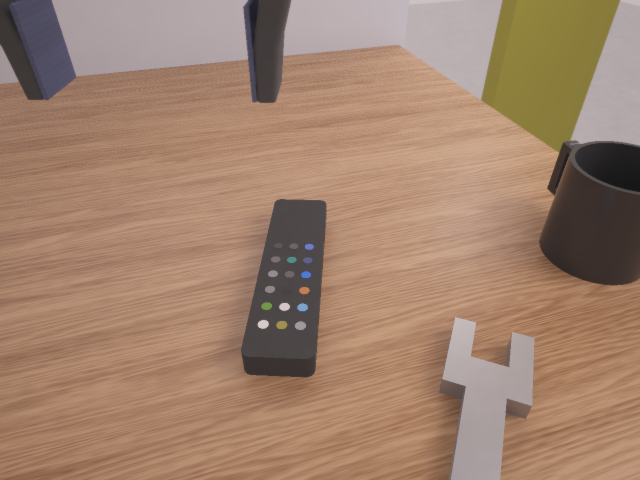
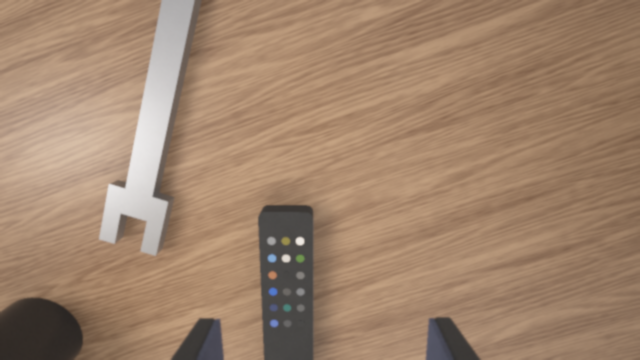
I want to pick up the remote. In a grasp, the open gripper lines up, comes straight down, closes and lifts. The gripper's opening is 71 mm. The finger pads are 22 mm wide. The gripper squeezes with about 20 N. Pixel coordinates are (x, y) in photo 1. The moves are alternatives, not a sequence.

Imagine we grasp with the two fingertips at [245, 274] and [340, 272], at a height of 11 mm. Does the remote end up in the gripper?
Yes

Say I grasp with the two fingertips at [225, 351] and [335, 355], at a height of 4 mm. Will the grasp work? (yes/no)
yes

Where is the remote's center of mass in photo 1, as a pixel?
[291, 272]
